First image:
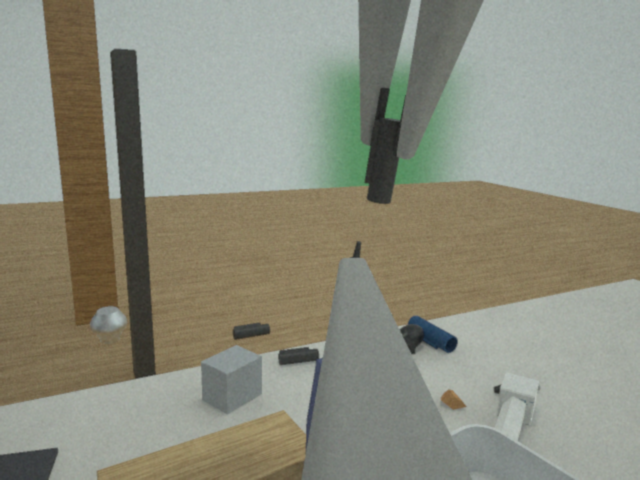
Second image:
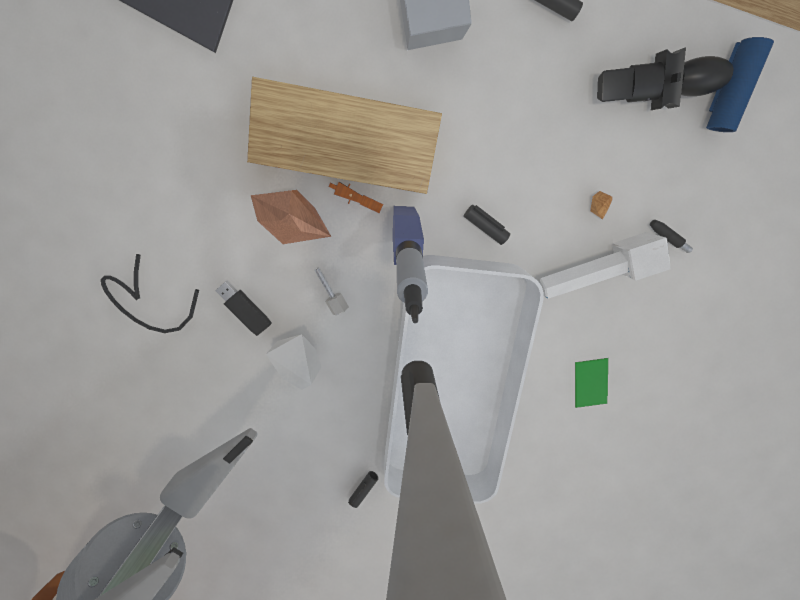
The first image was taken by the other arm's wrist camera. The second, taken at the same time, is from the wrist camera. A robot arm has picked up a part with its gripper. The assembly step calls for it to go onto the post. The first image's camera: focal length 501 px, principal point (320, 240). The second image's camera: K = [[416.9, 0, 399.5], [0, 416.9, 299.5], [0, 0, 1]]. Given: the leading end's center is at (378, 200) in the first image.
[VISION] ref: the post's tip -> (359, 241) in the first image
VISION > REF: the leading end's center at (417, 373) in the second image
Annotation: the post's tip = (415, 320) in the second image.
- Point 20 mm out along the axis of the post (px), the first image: (366, 204)
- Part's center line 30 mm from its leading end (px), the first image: (390, 137)
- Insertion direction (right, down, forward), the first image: [-0.14, 0.91, 0.38]
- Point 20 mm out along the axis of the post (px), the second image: (418, 349)
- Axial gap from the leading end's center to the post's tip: 24.4 mm
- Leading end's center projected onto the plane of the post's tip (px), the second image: (414, 336)
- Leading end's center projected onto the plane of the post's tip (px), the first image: (369, 247)
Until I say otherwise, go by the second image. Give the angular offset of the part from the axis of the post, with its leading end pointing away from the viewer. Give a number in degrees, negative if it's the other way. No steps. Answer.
3
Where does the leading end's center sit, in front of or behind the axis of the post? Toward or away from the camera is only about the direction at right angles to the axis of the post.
Behind
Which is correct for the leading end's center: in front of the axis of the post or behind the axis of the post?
Behind
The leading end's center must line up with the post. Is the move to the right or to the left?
Right
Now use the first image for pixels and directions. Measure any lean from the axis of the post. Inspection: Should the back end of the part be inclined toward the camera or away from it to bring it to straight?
The back end should be inclined 4° toward the camera.
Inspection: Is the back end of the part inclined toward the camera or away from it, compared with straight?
The back end is inclined 4° away from the camera.
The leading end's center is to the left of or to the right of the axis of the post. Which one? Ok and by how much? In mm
Right, 5.6 mm
